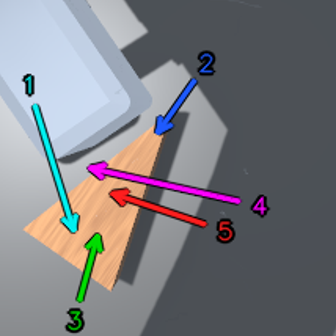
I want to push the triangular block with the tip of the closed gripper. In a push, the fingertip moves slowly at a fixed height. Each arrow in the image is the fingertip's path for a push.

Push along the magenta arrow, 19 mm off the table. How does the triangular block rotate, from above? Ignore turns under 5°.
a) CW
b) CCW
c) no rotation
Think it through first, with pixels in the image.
The push goes from [238, 201] to [91, 168].
In the image, it goes mostly left.
The center of mass is at [105, 207].
The push's line passes above the center of mass.
Pushing left, above the center of mass, turns it counterclockwise.
Answer: b
